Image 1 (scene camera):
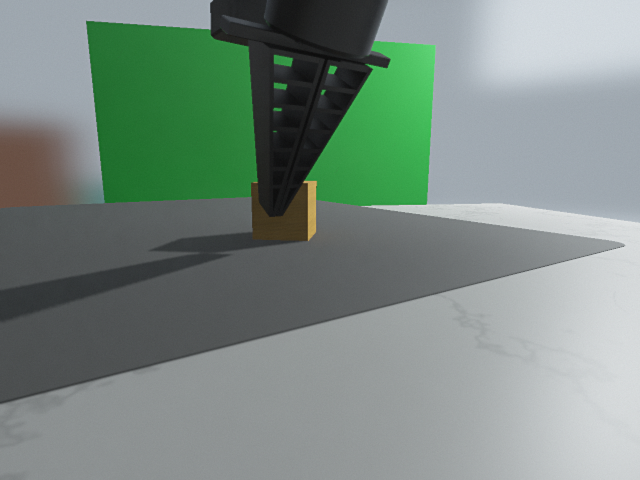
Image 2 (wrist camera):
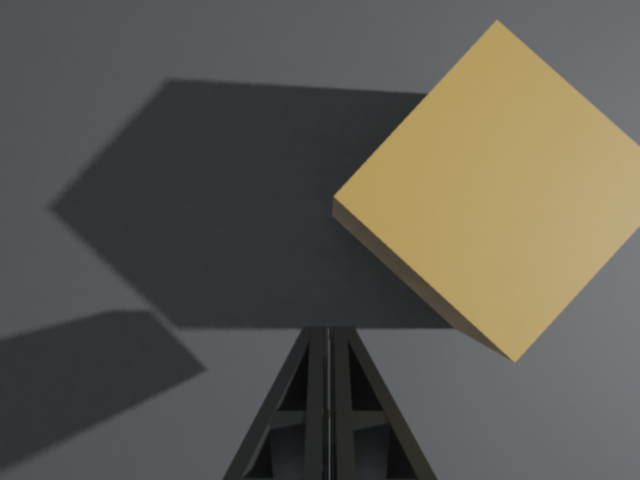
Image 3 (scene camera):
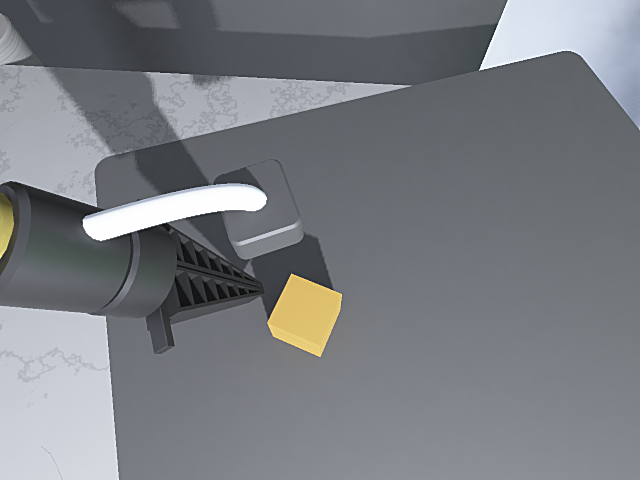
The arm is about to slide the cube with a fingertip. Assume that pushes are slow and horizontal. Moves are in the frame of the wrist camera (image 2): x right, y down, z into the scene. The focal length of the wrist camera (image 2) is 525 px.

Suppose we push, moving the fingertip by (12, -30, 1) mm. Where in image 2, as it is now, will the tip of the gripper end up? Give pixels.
(382, 220)

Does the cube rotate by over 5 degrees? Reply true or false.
true
